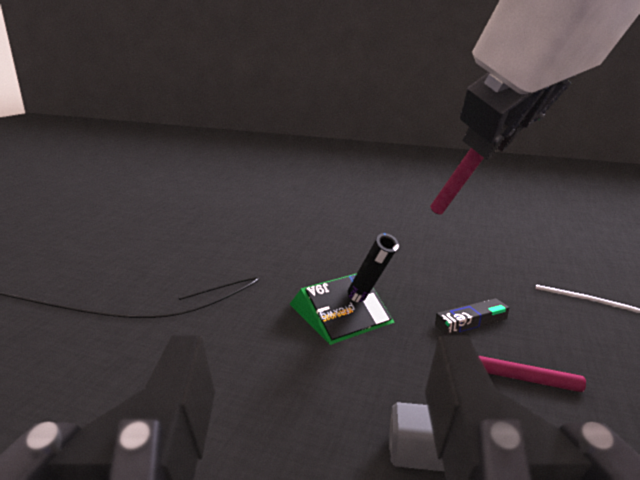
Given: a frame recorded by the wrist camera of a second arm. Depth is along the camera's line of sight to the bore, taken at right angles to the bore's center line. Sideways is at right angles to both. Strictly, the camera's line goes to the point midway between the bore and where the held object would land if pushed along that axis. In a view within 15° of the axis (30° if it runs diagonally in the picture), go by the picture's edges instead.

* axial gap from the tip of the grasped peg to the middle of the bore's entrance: 23.3 mm
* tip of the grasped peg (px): (435, 210)
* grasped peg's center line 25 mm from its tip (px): (455, 183)

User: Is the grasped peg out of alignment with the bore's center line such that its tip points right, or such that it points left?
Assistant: left
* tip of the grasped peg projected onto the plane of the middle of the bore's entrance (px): (421, 231)

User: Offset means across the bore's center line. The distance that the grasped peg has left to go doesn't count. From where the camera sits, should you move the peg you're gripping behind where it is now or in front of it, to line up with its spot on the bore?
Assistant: In front
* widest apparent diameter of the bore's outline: 15 px
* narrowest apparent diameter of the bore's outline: 11 px

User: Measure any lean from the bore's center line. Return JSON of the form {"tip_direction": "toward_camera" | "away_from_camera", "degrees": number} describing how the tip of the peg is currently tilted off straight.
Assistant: {"tip_direction": "toward_camera", "degrees": 10.6}

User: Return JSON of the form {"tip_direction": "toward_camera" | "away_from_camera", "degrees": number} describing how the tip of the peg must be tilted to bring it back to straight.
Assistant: {"tip_direction": "away_from_camera", "degrees": 10.6}
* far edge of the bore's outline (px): (390, 237)
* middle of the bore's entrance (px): (387, 242)
